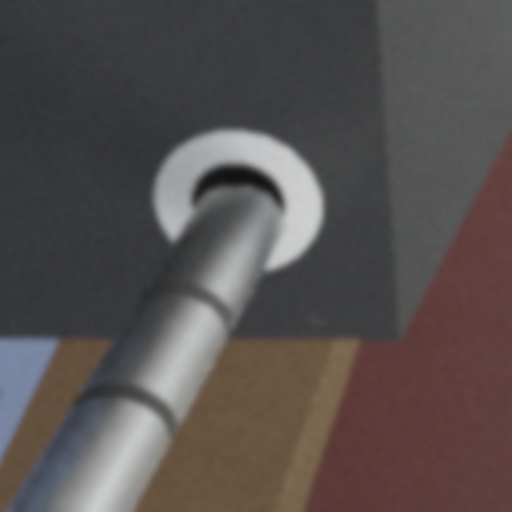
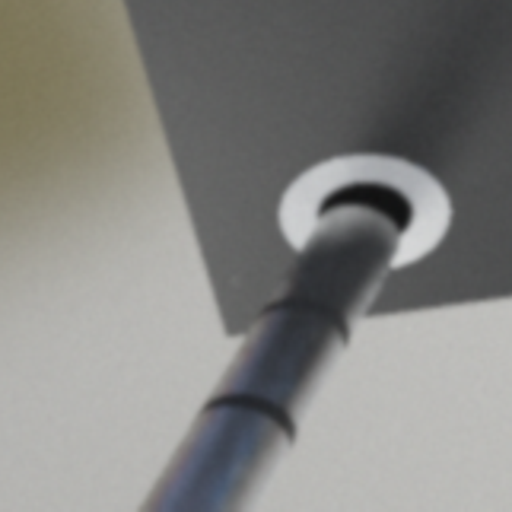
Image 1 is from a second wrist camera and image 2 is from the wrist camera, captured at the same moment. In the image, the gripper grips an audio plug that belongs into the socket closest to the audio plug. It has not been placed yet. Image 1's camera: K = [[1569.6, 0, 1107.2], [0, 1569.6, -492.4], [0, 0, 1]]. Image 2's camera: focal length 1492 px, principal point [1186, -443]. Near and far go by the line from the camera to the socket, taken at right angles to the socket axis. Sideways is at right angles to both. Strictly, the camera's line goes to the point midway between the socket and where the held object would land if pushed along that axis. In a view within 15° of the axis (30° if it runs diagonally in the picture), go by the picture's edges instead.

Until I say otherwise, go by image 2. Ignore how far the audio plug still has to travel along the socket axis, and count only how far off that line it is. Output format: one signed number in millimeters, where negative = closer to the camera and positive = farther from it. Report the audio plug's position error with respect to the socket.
0.8
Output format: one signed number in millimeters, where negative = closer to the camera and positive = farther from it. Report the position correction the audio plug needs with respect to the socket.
-0.8
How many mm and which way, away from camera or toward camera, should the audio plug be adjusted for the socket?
0.8 mm toward the camera.
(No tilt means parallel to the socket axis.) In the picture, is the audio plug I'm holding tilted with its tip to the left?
No
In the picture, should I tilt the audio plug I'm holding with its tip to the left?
Yes
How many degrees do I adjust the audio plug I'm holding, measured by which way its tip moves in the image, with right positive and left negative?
-9°
